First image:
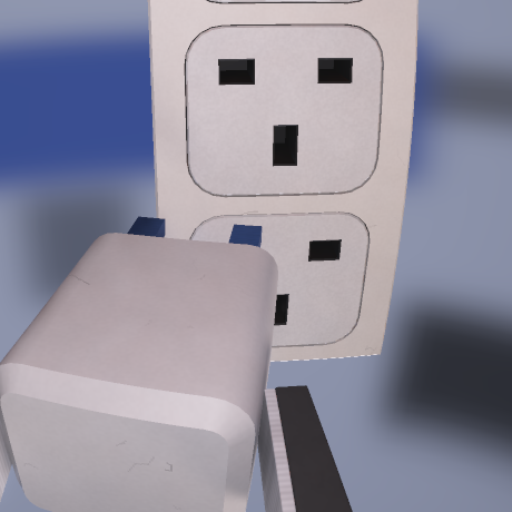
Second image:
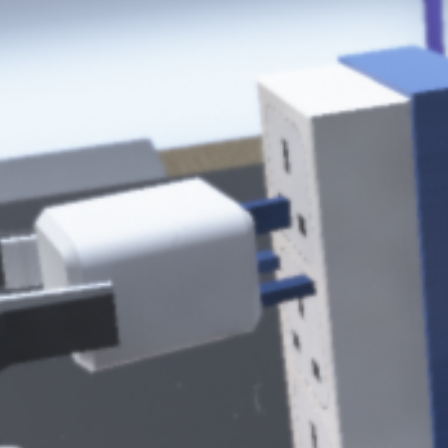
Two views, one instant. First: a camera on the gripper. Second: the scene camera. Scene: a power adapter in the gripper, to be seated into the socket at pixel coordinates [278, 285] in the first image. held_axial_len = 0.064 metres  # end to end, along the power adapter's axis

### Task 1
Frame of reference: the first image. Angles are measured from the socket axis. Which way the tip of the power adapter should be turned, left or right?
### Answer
It should be turned to the left.

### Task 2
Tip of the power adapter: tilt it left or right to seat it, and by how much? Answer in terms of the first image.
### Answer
Left by 10°

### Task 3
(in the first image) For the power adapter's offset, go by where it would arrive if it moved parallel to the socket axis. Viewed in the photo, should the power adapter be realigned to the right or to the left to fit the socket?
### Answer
Right

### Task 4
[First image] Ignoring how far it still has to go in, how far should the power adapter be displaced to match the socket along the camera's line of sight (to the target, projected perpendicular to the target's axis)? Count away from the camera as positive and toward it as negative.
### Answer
+11.9 mm

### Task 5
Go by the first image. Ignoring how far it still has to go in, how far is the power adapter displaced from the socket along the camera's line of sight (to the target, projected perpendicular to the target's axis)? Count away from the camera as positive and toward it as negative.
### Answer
-11.9 mm

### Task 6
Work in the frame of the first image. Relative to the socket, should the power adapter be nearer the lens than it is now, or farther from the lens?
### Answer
Farther
